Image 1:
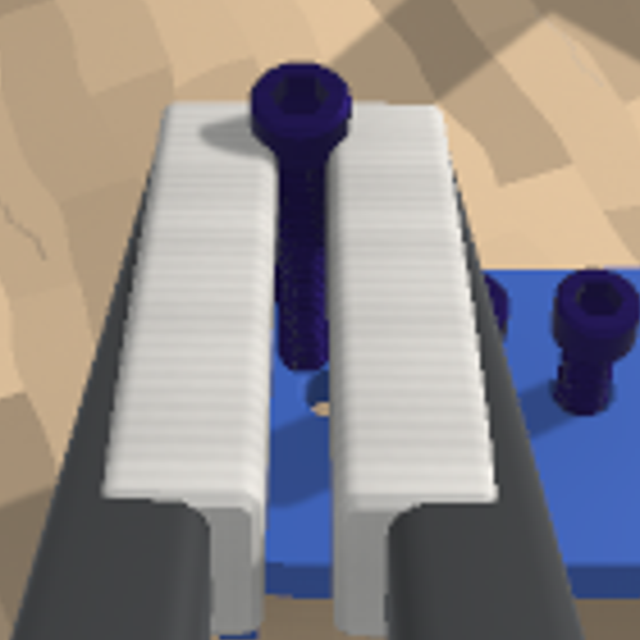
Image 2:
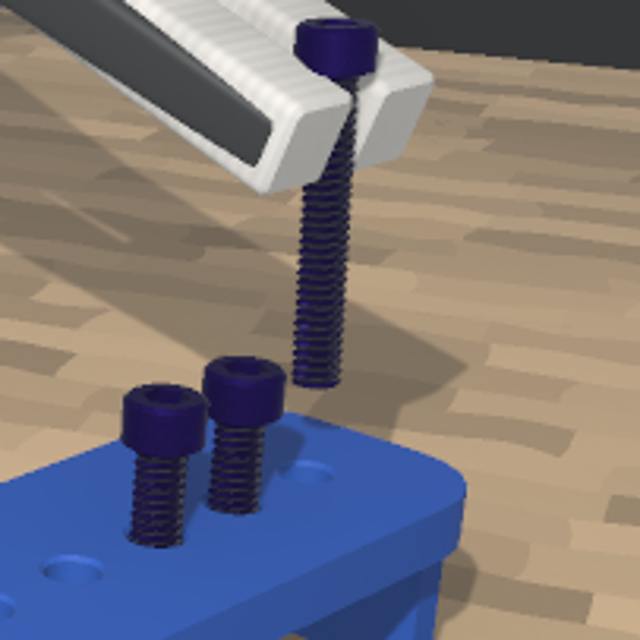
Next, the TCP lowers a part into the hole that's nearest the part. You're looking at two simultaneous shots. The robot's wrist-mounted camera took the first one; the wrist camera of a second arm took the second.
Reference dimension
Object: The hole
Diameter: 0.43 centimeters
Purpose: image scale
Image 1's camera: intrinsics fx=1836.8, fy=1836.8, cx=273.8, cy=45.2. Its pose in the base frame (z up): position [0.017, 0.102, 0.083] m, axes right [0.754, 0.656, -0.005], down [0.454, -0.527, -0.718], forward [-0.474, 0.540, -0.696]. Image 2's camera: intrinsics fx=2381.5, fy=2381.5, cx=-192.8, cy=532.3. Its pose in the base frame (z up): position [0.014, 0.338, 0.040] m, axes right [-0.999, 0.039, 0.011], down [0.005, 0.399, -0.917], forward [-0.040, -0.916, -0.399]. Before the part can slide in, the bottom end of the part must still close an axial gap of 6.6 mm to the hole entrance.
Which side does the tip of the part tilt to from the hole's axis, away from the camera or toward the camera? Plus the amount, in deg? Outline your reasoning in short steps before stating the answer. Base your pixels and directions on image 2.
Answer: Tip at [315, 382]
20 mm back along its center line: [330, 130]
If it were straight, that would be at [340, 133]
The difference has a component of 3.0 px away from the camera
At about 3.12 px/mm, that's 3.0 / 3.12 = 1.0 mm
Its top leans asin(1.0 / 20) = 3° that way, so its tip points toward the camera
Final answer: Toward, 3 degrees
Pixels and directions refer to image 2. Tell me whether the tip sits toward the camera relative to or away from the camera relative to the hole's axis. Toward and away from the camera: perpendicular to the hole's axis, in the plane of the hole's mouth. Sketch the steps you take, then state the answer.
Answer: Image 2: tip at [315, 382], hole at [305, 471]
Image 1: tip at [304, 351], hole at [331, 390]
Let g be the gap along the axis, d the offset away from image 2's camera, and s the offset to the right in image 2
s ≈ 0.0 mm
In image 2 it looks 7.1 mm out along the axis: 0.93 g + 0.36 d = 7.1
In image 1 it looks -2.0 mm across the axis (right is positive): -0.8 d - 0.59 s = -2.0
Solving: g = 6.7 mm, d = 2.5 mm
Final answer: Away
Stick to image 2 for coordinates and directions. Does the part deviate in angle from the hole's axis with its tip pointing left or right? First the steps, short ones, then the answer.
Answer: Tip at [315, 382]
20 mm back along its center line: [330, 130]
If it were straight, that would be at [340, 133]
The difference has a component of 10.5 px left
At about 13.46 px/mm, that's 10.5 / 13.46 = 0.8 mm
Its top leans asin(0.8 / 20) = 2° that way, so its tip points right
Final answer: Right
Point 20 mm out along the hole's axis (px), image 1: [336, 215]
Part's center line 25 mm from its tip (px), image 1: [300, 127]
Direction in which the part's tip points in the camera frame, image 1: [0.02, 0.68, 0.74]
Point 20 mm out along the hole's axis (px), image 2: [330, 227]
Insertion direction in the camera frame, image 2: [-0.01, 0.92, 0.40]
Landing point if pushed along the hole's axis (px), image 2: [307, 460]
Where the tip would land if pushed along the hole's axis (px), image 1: [304, 405]
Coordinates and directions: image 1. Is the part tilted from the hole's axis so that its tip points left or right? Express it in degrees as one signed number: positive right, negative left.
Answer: 1
